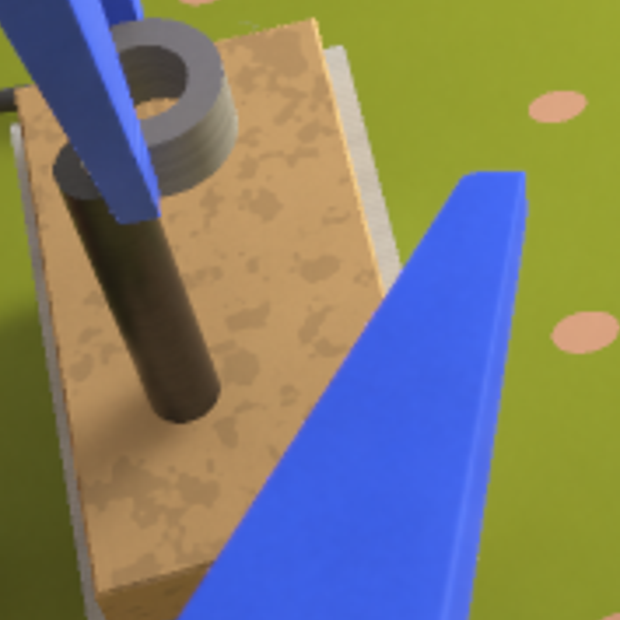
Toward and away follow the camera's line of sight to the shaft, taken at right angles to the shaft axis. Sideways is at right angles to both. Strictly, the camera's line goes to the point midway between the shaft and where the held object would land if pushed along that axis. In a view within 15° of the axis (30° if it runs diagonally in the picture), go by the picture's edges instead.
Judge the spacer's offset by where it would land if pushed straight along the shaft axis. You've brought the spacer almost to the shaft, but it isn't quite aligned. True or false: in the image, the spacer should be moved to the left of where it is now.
True

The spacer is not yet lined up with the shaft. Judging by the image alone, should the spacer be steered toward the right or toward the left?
Toward the left

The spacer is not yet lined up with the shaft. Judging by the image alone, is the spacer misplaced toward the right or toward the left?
Toward the right
